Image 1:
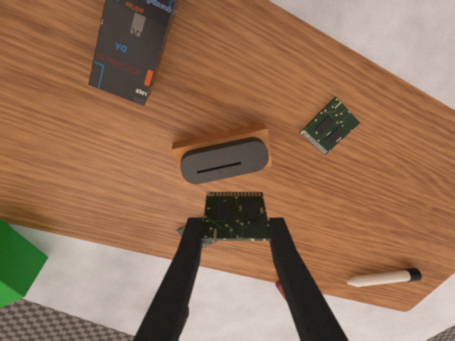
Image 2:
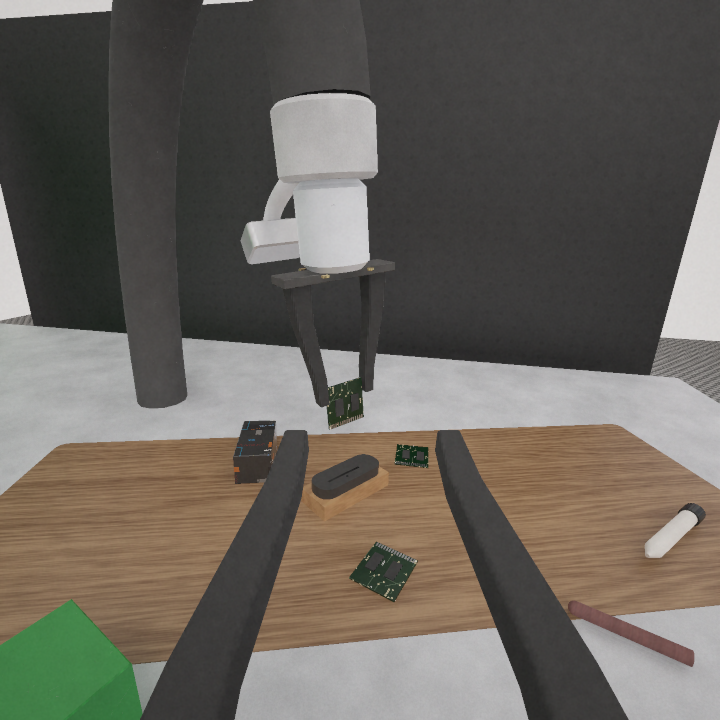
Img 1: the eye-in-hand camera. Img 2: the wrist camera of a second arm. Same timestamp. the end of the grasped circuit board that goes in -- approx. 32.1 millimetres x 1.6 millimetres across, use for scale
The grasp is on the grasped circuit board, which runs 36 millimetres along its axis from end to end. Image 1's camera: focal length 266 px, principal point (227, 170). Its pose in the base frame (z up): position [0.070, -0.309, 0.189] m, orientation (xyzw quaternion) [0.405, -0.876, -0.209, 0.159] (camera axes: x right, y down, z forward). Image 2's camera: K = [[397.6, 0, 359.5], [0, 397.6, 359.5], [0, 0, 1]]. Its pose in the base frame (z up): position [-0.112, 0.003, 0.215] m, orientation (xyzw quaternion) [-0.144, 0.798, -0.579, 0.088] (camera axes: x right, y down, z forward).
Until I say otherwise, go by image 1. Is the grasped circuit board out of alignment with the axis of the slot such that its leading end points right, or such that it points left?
right

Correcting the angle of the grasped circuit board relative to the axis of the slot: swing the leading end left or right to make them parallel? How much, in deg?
left, 6°

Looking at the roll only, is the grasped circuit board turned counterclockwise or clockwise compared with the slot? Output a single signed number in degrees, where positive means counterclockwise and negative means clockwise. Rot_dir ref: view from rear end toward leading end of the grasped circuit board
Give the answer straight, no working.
-10

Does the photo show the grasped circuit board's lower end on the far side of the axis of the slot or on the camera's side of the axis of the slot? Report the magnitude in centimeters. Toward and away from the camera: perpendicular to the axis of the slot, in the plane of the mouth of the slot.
camera's side, 0.6 cm

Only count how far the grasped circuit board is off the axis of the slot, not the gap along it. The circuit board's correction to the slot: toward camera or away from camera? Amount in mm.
Away from camera, 6 mm.
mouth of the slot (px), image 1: (219, 167)
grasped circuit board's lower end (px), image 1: (234, 192)
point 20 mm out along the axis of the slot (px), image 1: (221, 182)
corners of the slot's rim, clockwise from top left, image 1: (196, 171), (241, 161), (241, 164), (197, 173)
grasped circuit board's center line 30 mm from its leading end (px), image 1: (235, 229)
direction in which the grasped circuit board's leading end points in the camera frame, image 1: [0.00, -0.52, 0.86]
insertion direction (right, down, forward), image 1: [-0.11, -0.50, 0.86]
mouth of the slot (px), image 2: (344, 474)
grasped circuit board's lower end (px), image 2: (346, 423)
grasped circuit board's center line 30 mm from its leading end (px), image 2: (344, 390)
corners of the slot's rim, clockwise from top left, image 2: (327, 481), (357, 466), (359, 467), (329, 482)
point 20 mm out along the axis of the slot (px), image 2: (344, 452)
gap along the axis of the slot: 4.2 cm
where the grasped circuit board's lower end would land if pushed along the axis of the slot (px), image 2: (345, 468)
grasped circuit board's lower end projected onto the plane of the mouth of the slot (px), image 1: (226, 159)
